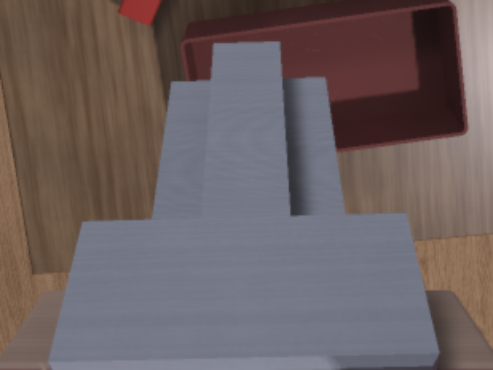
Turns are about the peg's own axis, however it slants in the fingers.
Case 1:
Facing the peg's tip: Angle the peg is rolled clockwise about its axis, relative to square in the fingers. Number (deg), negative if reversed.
2.1

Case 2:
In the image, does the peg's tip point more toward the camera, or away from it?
away

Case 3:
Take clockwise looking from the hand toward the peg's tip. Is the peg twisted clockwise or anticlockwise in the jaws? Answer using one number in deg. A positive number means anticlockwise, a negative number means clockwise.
2.1

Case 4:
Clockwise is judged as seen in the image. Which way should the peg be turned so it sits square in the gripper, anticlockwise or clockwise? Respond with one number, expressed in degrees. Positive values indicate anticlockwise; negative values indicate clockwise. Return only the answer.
-2.1
